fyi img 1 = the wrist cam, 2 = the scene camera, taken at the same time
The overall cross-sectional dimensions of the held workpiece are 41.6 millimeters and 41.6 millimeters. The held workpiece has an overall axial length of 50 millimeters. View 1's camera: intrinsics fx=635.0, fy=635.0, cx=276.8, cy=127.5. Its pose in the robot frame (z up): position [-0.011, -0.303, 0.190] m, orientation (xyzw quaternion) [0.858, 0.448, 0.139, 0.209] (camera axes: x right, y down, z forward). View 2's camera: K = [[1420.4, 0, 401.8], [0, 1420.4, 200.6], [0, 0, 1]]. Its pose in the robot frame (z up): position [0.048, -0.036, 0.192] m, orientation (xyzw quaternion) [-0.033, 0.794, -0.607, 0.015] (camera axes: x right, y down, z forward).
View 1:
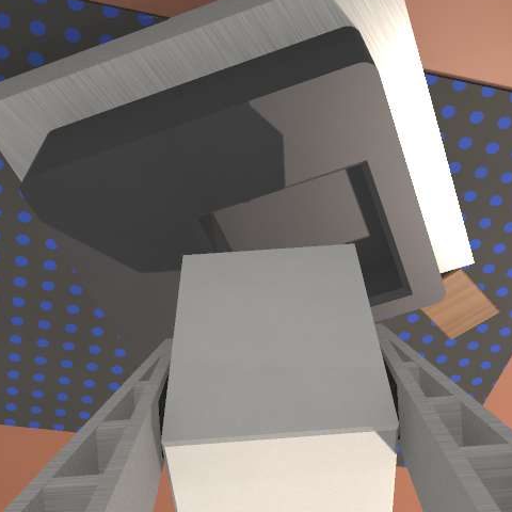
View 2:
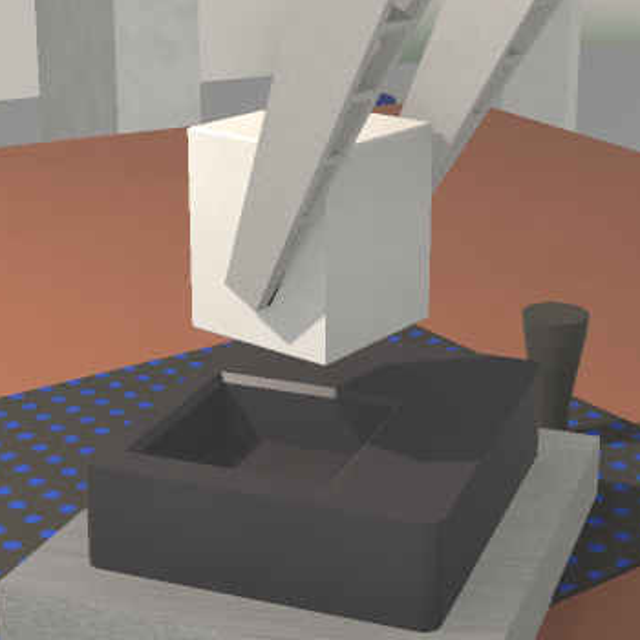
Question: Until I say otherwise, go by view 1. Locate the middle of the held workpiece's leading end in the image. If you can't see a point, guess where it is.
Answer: [272, 310]

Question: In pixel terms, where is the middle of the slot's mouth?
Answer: [305, 258]

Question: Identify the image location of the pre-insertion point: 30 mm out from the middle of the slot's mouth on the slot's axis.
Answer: [316, 336]

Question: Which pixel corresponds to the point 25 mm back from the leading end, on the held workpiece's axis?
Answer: [278, 392]

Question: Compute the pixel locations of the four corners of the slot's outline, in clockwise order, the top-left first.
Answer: [196, 221], [361, 167], [405, 292], [257, 336]

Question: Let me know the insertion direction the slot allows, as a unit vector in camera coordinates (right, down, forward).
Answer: [-0.05, -0.48, 0.87]

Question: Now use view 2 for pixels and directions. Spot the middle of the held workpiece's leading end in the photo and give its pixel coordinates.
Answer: [312, 323]

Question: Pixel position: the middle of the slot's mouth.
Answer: [271, 423]

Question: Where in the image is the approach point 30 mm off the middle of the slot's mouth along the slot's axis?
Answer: [270, 309]

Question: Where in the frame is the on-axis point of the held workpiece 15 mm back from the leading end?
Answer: [312, 265]

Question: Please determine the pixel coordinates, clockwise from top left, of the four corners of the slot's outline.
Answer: [135, 448], [224, 375], [396, 400], [327, 480]

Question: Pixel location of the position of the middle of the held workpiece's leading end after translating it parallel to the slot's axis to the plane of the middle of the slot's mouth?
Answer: [312, 414]

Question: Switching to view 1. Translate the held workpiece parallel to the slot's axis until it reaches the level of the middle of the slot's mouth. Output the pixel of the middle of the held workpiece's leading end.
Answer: [269, 249]

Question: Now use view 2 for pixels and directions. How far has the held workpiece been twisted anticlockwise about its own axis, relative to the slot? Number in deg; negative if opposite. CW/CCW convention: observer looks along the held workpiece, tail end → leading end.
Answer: -17

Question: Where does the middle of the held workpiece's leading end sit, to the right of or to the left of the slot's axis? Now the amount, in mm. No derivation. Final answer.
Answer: right, 10 mm

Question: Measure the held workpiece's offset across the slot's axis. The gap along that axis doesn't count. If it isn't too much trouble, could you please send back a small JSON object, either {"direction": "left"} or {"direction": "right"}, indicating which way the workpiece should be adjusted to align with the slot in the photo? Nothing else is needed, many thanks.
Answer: {"direction": "left"}

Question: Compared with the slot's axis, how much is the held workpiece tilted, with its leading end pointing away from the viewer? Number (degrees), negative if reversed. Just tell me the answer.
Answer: 0

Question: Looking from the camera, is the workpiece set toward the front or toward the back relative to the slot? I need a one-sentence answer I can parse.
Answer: It is set toward the back.

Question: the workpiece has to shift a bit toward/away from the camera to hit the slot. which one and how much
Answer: toward, 5 mm

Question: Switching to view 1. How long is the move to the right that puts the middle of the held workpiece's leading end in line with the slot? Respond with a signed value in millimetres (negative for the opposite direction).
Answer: 10

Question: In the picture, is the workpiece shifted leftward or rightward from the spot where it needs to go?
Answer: It's shifted leftward.
